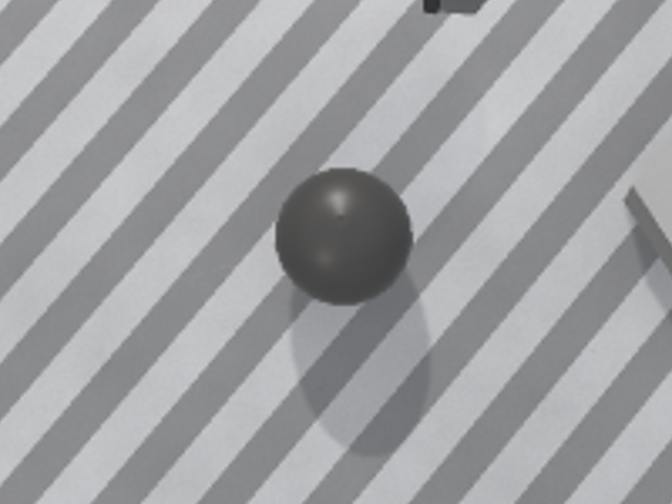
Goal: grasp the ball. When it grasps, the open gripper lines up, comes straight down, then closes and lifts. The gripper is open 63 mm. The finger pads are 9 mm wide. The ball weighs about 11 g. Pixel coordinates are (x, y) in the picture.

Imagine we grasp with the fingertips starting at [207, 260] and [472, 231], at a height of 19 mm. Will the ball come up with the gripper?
Yes.
